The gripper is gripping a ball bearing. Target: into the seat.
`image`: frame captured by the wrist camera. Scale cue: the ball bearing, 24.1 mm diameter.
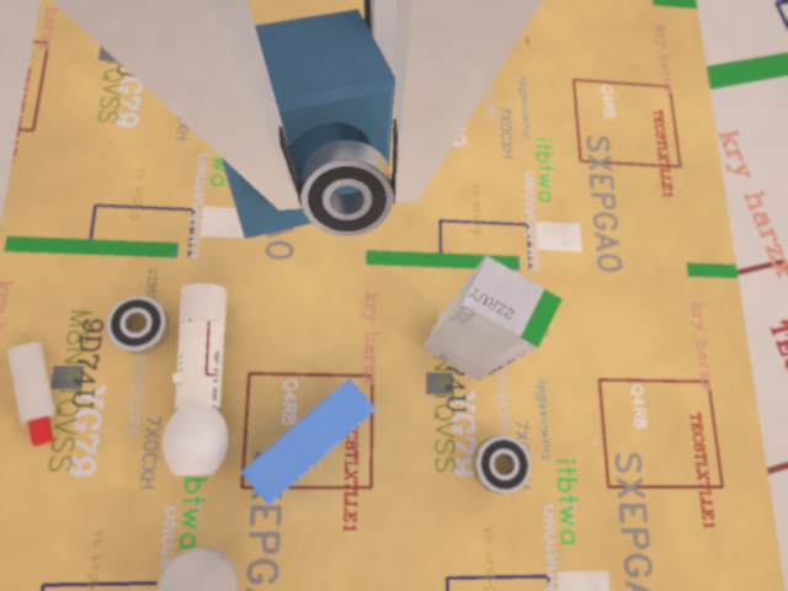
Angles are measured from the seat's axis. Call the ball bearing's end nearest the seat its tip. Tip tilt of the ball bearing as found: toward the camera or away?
As found, the tip is tilted 18° away from the camera.

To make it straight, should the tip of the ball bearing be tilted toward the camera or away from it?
The tip should be tilted 18° toward the camera.

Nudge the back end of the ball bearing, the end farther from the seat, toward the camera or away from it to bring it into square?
Away from it

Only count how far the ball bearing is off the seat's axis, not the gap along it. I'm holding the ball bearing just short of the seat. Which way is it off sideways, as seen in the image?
Right.

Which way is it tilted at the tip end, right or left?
right

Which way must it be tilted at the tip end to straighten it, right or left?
left

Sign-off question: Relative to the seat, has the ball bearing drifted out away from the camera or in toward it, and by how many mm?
In toward the camera, 2.2 mm

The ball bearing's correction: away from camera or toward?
Away from the camera.

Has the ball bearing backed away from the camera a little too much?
No
